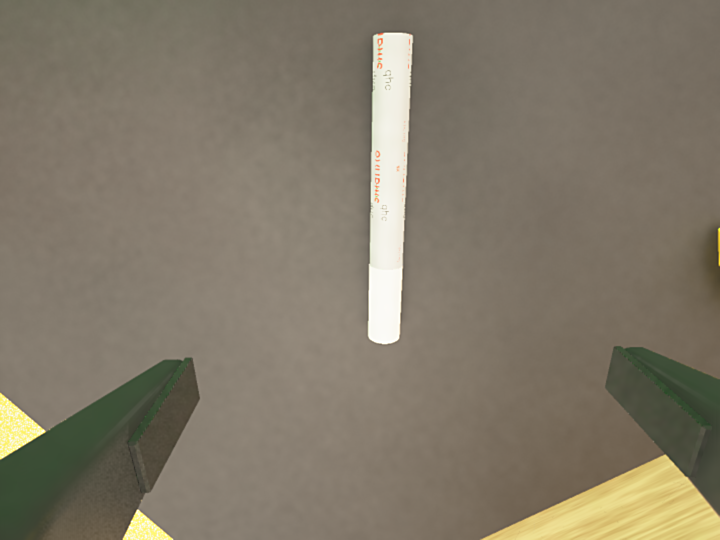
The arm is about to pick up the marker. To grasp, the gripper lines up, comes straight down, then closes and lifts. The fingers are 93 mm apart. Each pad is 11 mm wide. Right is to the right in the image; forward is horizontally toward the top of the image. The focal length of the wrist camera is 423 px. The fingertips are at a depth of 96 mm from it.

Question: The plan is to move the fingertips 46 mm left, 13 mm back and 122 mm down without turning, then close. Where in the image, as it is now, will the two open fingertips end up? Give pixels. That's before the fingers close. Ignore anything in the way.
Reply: (192, 257) and (376, 253)

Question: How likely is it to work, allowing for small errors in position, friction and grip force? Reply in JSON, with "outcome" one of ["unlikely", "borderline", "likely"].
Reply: {"outcome": "unlikely"}

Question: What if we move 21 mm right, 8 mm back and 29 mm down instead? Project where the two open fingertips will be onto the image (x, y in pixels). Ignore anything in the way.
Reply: (305, 344) and (617, 335)

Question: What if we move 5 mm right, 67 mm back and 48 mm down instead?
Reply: (275, 450) and (515, 444)

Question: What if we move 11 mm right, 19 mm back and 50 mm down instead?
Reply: (285, 338) and (548, 331)

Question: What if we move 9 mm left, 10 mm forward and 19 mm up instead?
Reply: (100, 394) and (630, 380)

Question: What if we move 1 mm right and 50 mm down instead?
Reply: (249, 289) and (526, 282)

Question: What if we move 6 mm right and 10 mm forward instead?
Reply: (218, 338) and (645, 327)

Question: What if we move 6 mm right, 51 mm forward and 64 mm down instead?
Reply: (261, 129) and (547, 123)
